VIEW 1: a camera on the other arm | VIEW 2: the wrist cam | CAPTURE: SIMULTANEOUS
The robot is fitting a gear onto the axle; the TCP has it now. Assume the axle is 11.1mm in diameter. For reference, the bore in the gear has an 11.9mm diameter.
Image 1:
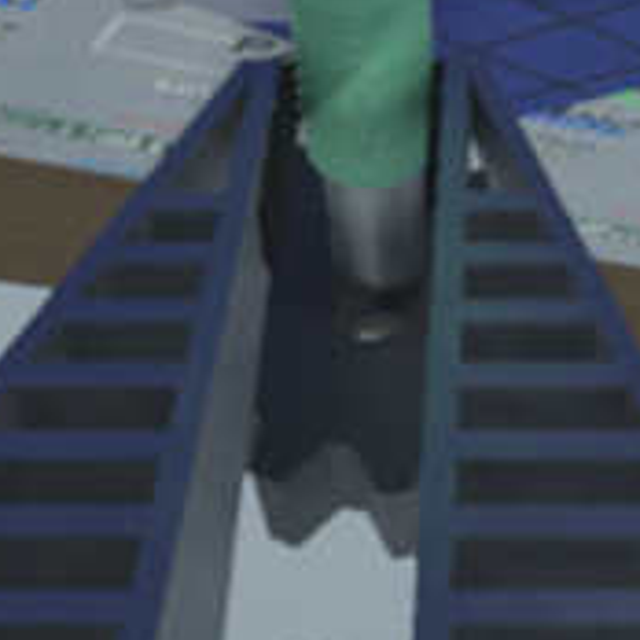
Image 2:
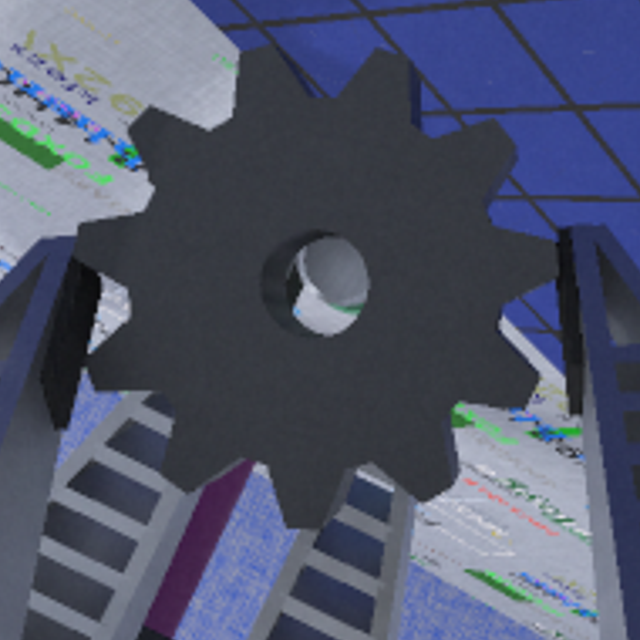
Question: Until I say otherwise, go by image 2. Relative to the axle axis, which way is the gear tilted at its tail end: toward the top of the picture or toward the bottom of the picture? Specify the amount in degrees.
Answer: 1 degree up

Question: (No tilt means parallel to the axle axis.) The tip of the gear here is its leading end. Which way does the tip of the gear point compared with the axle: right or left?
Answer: Right

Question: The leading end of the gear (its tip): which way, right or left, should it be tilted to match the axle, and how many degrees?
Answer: Left, 2°

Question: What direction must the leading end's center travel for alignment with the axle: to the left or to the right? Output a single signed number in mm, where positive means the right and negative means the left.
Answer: 0.5

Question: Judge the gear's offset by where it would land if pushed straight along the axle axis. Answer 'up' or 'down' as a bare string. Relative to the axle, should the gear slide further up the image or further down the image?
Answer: up

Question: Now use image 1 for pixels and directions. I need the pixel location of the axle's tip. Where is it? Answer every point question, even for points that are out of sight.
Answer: x=380, y=258

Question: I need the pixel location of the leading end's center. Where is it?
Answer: x=372, y=296

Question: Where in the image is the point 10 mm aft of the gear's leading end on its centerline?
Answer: x=379, y=341

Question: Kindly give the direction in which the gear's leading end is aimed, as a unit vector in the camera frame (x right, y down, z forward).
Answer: [-0.02, -0.66, -0.75]

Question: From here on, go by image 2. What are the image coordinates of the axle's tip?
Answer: x=342, y=260

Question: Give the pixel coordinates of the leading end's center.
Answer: x=334, y=286

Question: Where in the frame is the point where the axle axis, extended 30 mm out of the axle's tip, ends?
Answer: x=311, y=256

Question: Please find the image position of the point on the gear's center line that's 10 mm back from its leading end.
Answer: x=322, y=284

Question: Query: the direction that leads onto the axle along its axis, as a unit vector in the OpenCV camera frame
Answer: [-0.01, 0.01, 1.00]

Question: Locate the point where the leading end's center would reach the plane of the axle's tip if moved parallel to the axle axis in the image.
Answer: x=337, y=286

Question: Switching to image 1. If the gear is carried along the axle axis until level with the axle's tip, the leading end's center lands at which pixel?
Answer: x=371, y=279

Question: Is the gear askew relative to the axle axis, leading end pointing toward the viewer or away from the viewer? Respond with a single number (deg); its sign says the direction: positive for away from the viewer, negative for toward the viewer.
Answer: 0
